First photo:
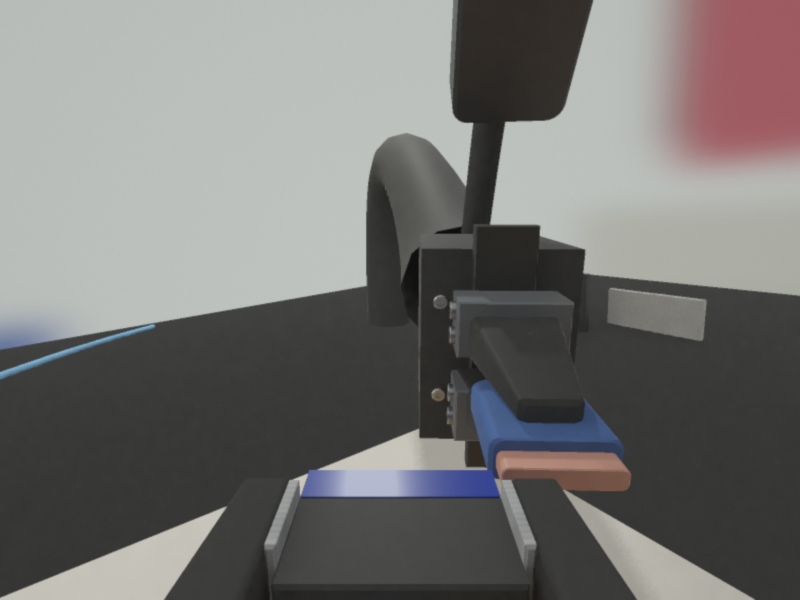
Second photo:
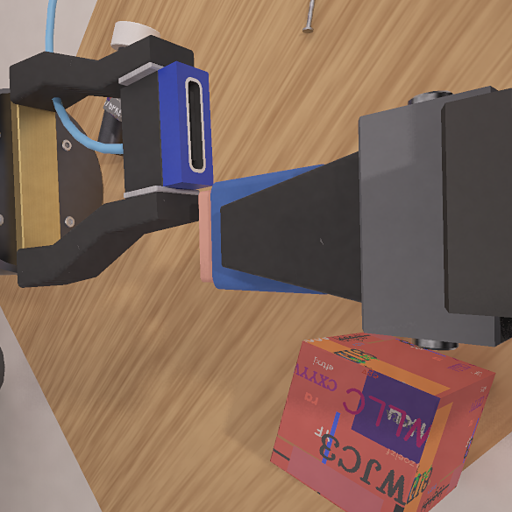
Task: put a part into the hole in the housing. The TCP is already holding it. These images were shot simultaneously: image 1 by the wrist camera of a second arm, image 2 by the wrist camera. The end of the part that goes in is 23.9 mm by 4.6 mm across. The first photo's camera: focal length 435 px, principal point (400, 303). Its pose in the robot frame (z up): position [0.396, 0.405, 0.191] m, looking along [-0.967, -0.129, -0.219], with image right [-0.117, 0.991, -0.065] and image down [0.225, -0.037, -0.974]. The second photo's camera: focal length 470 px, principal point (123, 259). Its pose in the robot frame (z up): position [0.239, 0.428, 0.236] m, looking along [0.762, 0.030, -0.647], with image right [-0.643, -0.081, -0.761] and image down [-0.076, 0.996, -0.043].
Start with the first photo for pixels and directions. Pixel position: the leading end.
(566, 480)

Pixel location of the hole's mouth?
(400, 502)

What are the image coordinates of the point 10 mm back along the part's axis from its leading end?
(549, 450)

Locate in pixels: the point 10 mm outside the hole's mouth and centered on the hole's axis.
(400, 468)

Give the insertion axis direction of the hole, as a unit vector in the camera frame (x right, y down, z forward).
[0.00, 0.23, -0.97]

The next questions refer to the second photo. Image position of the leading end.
(204, 236)

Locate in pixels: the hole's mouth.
(195, 125)

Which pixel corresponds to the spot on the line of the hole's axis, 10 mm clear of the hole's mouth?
(224, 115)

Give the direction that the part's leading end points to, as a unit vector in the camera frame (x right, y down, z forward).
[-0.64, 0.01, 0.77]

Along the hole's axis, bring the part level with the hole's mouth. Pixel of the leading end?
(195, 237)

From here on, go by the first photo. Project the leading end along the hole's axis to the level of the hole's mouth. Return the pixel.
(572, 491)
